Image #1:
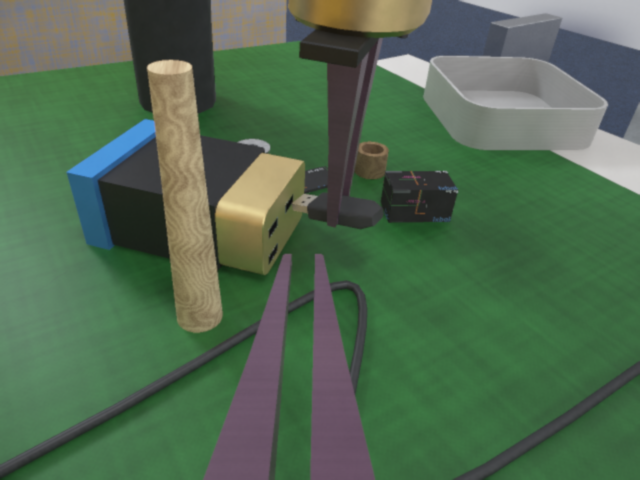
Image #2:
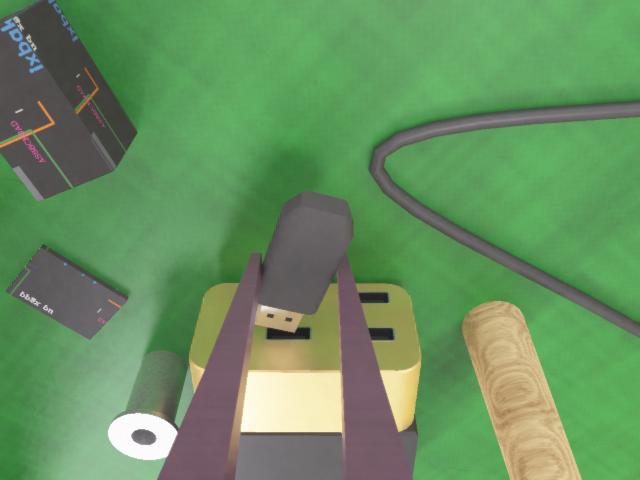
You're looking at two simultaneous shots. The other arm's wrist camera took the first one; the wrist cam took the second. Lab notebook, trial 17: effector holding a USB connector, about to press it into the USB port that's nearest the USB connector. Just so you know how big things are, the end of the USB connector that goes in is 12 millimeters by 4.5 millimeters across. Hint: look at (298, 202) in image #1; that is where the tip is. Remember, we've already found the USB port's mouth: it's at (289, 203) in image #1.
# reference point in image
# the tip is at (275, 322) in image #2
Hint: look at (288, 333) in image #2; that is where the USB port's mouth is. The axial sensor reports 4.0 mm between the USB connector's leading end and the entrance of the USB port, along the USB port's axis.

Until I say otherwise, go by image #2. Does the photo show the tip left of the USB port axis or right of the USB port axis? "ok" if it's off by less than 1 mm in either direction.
left
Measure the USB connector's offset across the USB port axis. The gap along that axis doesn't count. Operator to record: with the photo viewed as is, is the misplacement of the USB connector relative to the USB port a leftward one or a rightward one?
Leftward
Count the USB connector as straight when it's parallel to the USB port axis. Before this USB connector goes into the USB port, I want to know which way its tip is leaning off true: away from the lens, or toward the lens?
Away from the lens
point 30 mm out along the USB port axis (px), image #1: (342, 215)
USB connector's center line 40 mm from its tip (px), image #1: (361, 213)
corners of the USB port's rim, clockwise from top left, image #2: (267, 327), (310, 327), (310, 339), (266, 339)
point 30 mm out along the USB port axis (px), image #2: (285, 248)
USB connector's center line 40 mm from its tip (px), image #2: (314, 229)
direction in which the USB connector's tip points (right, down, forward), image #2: [-0.29, 0.66, 0.70]
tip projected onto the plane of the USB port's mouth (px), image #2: (275, 333)
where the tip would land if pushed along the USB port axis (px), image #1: (291, 200)
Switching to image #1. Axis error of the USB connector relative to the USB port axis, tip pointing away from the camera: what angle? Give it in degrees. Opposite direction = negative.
21
